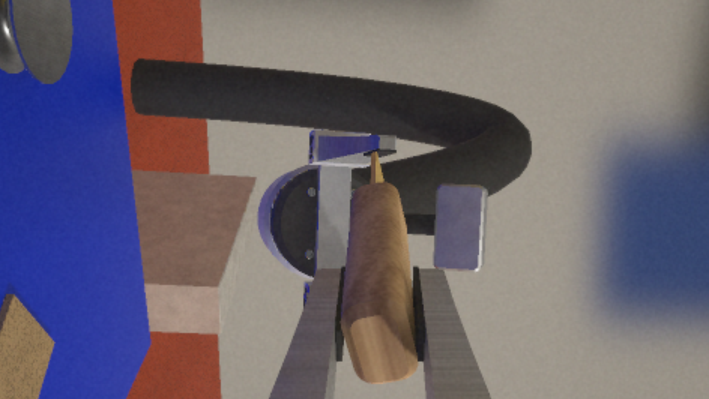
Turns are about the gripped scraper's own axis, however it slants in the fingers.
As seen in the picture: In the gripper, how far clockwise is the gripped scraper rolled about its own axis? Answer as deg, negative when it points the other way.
-13
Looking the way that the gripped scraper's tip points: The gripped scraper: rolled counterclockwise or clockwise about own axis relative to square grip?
Counterclockwise
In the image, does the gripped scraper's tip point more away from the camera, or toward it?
Away
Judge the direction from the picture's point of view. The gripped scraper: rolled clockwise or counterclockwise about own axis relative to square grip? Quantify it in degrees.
Counterclockwise, 13 degrees
